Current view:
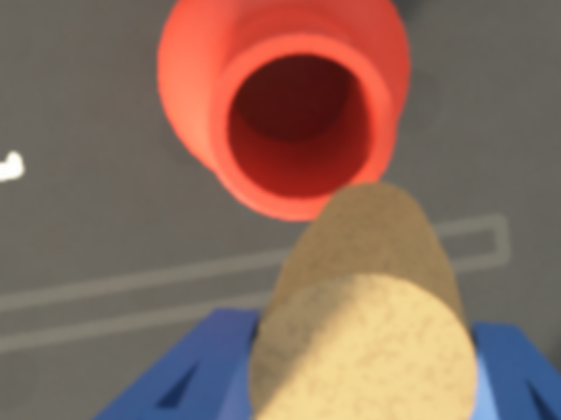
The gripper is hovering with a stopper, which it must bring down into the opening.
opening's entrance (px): (302, 127)
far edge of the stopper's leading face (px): (388, 288)
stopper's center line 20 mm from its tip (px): (367, 304)
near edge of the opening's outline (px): (277, 55)
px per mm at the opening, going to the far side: 7.5
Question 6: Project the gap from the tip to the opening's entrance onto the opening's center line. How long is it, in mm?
Hard to tell when looking along the axis: probably 0 to 12 mm. A look from the side would settle it.
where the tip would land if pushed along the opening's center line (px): (363, 218)
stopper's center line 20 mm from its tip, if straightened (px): (395, 297)
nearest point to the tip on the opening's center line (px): (305, 139)
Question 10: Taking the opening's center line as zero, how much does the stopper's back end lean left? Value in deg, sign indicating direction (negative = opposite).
9
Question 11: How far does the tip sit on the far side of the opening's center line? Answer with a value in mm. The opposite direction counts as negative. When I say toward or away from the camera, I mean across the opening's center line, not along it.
14.4
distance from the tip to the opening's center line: 14.9 mm
